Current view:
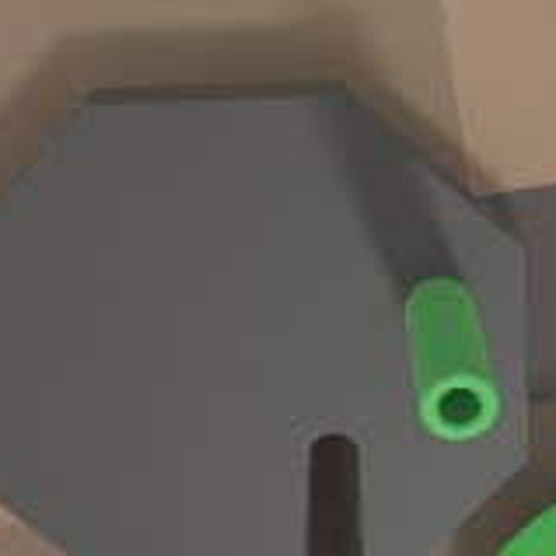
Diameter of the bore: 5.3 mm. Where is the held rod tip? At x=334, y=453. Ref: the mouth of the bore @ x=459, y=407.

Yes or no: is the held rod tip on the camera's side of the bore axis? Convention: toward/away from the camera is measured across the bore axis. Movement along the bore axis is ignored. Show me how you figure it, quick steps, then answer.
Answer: Tip at x=334, y=453, bore at x=459, y=407
Gap along the axis ≈ 41.5 mm
Pushed straight in, it lands at x=330, y=283
Its miss has a component of 138.8 px towards the camera
Scale that way ≈ 7.35 px/mm
Offset = 138.8 / 7.35 = 18.9 mm
Final answer: yes
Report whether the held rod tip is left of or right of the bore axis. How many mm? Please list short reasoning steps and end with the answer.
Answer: Tip at x=334, y=453, bore at x=459, y=407
Gap along the axis ≈ 41.5 mm
Pushed straight in, it lands at x=330, y=283
Its miss has a component of 112.6 px left
Scale that way ≈ 8.41 px/mm
Offset = 112.6 / 8.41 = 13.4 mm
Final answer: 13.4 mm left
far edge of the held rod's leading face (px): x=337, y=474
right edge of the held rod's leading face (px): x=359, y=450
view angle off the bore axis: 28°
